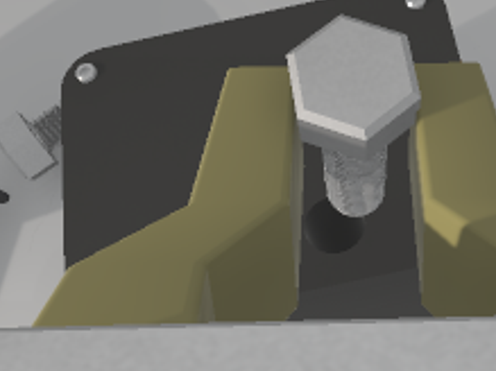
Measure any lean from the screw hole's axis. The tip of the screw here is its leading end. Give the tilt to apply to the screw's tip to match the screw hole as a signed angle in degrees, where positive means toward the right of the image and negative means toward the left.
+5°
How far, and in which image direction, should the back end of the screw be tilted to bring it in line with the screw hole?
5° to the left
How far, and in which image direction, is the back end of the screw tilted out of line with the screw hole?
5° to the right
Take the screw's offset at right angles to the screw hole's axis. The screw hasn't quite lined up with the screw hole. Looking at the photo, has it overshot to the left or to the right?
It has overshot to the right.
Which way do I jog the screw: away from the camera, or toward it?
toward
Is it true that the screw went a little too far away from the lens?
Yes
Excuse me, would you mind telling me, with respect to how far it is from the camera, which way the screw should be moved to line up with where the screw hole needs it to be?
Nearer the camera
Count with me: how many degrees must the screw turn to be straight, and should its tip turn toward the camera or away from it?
8 degrees, toward the camera.
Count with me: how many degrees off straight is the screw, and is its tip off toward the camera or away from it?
8 degrees, away from the camera.
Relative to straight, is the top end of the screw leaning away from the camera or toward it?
It leans 8 degrees toward the camera.
